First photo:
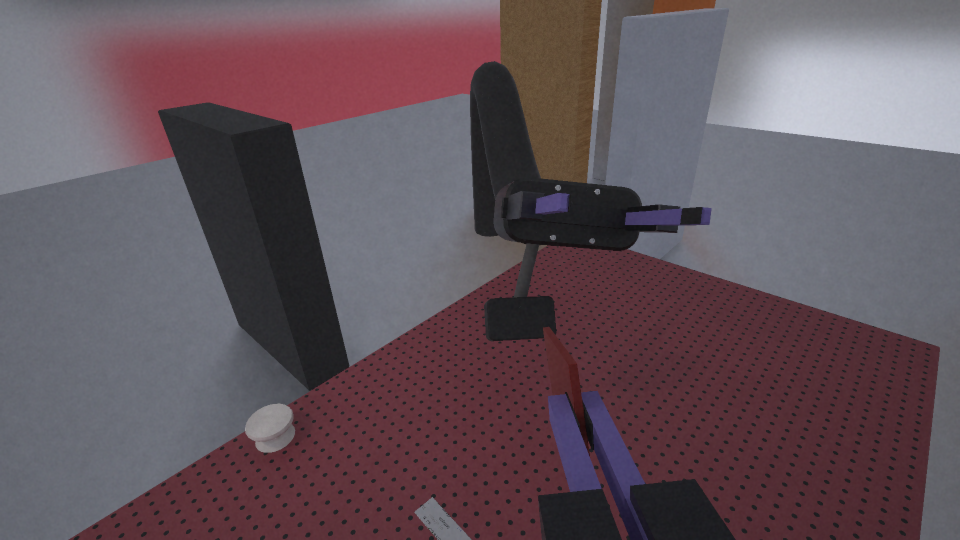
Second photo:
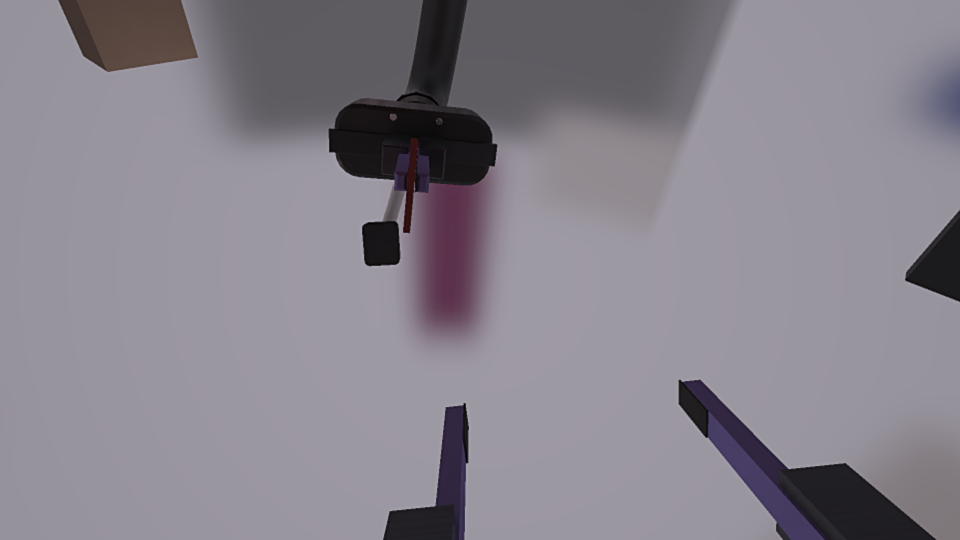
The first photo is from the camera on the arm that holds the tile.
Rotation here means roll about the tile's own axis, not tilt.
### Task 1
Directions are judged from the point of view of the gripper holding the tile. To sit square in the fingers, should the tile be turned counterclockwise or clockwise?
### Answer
clockwise
